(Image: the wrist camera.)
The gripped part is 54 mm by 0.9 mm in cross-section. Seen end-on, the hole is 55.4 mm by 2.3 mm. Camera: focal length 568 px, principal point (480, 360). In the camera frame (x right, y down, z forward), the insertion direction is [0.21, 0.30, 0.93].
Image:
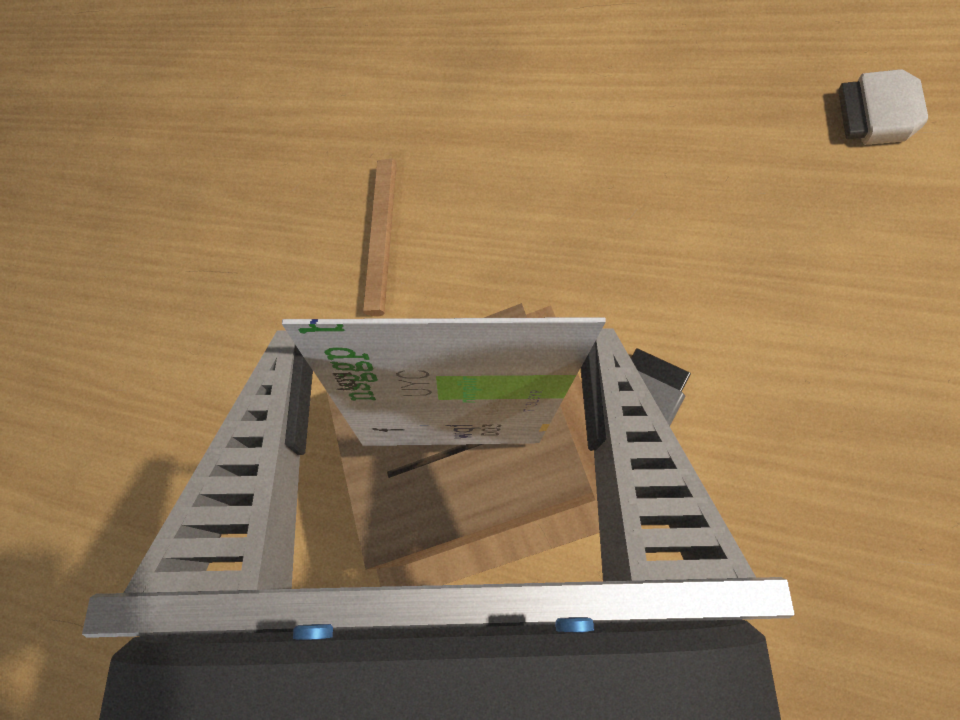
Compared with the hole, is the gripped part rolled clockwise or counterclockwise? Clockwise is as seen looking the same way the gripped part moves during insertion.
clockwise

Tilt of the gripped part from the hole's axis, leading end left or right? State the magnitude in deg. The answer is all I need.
left, 14 deg

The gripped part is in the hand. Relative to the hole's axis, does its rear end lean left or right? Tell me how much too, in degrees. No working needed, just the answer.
right, 14 deg

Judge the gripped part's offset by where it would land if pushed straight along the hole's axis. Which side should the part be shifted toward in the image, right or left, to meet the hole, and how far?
Right, 1 mm

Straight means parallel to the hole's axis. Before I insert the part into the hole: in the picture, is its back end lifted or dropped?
Lifted

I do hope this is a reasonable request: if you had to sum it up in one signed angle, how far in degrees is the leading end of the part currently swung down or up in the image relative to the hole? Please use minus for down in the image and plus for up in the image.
-4°

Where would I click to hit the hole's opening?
(465, 447)

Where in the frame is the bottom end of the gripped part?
(451, 443)

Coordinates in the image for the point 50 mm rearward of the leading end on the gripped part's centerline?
(449, 390)

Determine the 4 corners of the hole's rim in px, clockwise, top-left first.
(387, 471), (543, 415), (545, 421), (388, 478)

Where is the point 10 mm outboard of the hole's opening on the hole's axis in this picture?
(457, 442)

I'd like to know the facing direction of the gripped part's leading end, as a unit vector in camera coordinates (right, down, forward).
[-0.03, 0.37, 0.93]

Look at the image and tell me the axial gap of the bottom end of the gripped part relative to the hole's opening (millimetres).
12 mm

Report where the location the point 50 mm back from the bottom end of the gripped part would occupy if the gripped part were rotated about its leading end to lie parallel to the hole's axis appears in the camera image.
(393, 407)

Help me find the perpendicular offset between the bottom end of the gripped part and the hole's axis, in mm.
1 mm
